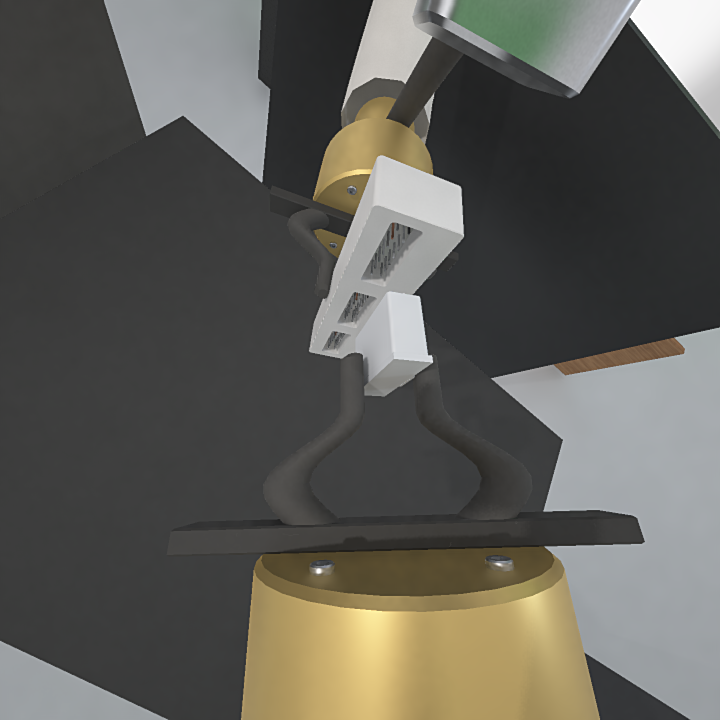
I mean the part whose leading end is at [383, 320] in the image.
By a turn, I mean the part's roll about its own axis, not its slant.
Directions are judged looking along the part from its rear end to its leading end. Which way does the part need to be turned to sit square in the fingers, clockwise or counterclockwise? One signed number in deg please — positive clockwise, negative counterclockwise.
-20
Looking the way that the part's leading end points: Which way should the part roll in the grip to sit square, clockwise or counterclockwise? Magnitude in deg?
counterclockwise, 20°
